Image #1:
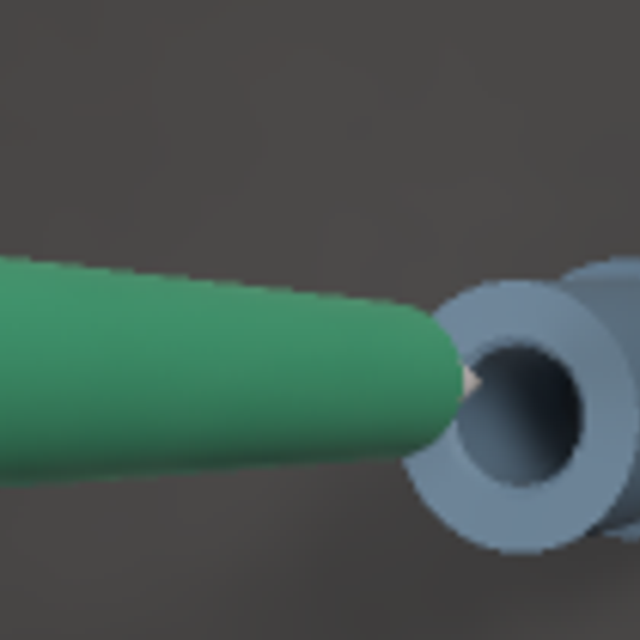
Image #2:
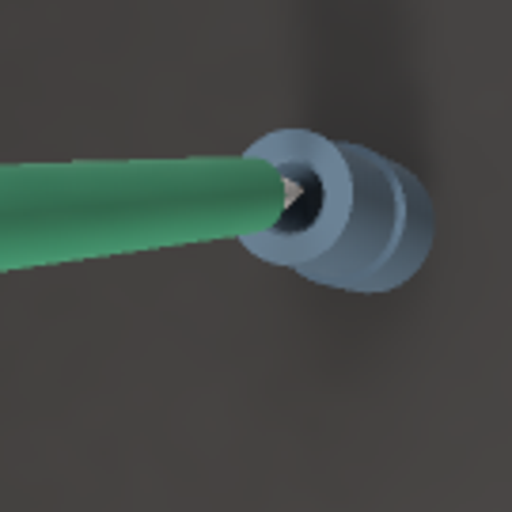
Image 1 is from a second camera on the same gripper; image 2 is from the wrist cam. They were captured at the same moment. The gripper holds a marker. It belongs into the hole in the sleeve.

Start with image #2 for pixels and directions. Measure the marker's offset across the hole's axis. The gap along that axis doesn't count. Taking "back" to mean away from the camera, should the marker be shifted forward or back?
back
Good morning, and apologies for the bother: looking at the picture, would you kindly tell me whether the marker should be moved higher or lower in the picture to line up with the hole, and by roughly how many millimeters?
Lower, by 2 mm
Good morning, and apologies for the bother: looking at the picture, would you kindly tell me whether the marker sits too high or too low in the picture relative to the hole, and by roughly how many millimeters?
Too high, by 2 mm
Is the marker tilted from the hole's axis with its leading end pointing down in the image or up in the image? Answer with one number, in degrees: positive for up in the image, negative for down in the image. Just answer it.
+10
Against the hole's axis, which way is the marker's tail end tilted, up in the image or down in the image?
down
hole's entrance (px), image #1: (513, 417)
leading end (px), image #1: (471, 382)
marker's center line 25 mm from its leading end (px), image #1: (379, 380)
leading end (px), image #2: (299, 190)
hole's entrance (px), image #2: (289, 196)
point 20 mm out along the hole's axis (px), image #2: (247, 181)
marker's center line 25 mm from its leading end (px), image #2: (244, 195)
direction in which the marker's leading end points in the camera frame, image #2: [0.64, -0.07, 0.77]
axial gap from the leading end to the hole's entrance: 5 mm
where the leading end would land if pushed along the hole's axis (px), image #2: (308, 193)
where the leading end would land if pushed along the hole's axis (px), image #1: (494, 380)
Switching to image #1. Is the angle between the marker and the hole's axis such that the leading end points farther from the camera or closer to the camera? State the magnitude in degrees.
10° farther
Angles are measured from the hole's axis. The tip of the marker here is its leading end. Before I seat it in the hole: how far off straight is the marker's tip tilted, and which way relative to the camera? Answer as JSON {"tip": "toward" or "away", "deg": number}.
{"tip": "away", "deg": 10}
